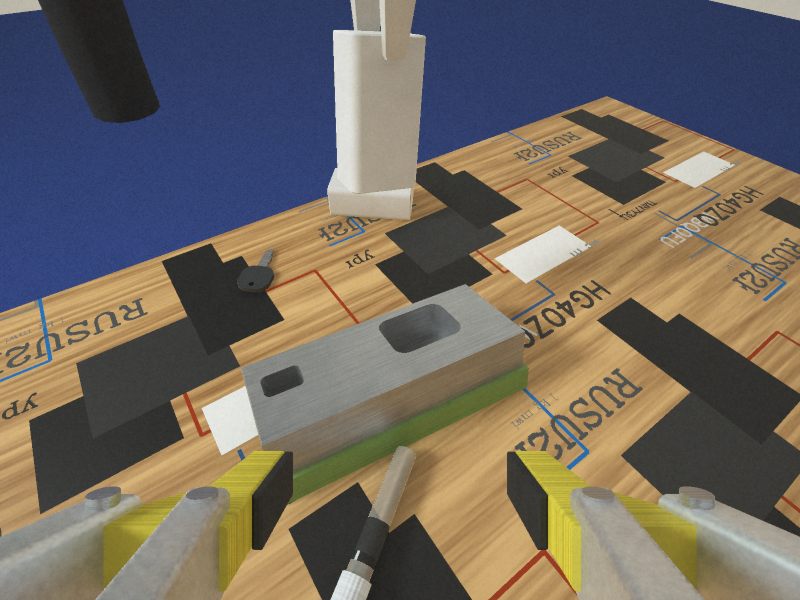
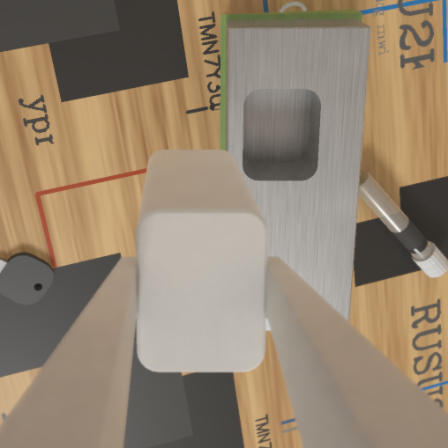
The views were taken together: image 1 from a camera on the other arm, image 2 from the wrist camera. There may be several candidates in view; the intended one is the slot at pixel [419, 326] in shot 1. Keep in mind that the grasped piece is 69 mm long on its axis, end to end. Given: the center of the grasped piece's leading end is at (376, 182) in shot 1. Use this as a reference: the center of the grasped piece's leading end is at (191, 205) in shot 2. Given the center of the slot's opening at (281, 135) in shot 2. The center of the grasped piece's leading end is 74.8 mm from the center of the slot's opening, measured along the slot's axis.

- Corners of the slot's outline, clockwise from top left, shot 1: (374, 324), (436, 301), (466, 329), (399, 356)
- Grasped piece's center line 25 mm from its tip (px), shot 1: (377, 134)
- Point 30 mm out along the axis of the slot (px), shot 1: (415, 282)
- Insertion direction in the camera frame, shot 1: [0.10, 0.82, 0.56]
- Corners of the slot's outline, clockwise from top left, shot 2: (243, 89), (321, 88), (317, 181), (242, 180)
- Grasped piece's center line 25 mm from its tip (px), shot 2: (194, 229)
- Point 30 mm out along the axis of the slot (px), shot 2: (289, 159)
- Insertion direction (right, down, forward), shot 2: [0.06, -0.29, 0.96]
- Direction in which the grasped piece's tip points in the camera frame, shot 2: [0.00, -0.15, 0.99]
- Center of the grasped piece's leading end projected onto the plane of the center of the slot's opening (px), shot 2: (195, 136)
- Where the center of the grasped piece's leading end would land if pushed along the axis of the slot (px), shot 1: (391, 296)
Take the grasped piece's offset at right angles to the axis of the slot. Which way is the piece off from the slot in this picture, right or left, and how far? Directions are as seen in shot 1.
Left, 14.5 mm
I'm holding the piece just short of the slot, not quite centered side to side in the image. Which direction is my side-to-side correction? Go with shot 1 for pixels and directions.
Rightward.
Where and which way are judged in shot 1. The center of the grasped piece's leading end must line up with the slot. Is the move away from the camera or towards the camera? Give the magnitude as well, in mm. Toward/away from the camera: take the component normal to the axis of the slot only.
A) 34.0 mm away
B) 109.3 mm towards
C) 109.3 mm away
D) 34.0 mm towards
D
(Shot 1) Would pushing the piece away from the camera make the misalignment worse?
Yes
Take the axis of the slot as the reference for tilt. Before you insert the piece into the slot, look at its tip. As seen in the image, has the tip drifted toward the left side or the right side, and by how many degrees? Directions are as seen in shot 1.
The left side, 9 degrees
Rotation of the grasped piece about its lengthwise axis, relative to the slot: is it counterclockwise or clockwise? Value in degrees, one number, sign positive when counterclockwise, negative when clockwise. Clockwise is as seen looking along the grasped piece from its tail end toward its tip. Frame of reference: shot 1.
-1
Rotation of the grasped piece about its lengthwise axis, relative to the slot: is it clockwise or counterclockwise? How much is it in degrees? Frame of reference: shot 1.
Clockwise, 1 degree
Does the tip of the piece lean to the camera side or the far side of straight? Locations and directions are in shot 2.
It leans to the far side, by 7°.
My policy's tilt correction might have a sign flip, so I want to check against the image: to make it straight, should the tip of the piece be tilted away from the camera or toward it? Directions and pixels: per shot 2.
The tip should be tilted toward the camera.
